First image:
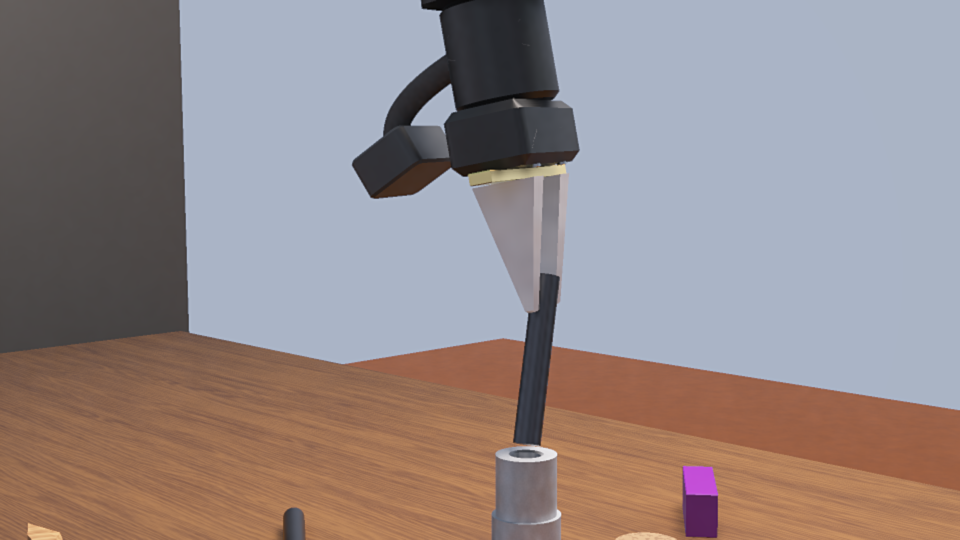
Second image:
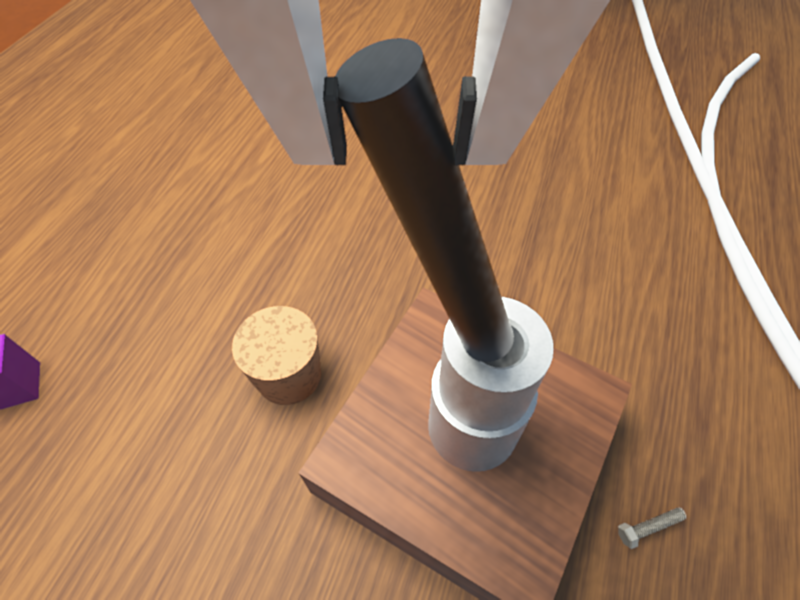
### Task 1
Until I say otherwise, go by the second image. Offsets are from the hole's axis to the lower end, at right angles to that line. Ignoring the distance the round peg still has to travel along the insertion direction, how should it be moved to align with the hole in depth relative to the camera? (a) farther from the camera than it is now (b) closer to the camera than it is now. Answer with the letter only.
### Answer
a

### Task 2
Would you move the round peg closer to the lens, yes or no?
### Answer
No

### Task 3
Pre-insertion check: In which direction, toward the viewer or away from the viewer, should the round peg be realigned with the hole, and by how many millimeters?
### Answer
Away from the viewer, 2.4 mm

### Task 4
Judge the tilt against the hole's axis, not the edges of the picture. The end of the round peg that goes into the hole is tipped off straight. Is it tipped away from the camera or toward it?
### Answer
away

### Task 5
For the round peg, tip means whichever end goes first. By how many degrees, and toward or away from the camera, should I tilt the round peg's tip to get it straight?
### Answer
6.6 degrees, toward the camera.

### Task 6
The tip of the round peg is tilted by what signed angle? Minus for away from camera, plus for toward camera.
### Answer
-6.6°

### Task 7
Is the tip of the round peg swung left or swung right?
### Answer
It's swung right.

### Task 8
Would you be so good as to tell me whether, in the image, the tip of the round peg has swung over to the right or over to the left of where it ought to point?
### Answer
It has swung 17.0° over to the right.

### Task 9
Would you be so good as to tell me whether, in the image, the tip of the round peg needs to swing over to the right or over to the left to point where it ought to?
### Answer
It needs to swing 17.0° over to the left.

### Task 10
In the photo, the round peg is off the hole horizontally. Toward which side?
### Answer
The left side

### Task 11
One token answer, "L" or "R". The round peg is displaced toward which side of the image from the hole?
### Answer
L
